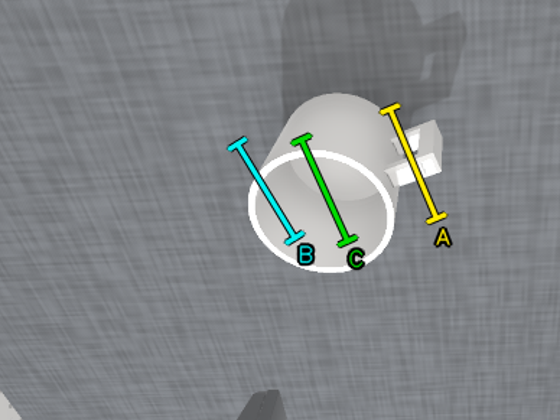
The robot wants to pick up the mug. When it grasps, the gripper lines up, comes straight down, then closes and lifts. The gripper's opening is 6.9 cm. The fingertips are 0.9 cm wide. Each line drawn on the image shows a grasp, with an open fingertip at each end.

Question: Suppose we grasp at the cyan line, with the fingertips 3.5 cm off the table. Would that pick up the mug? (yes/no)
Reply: no
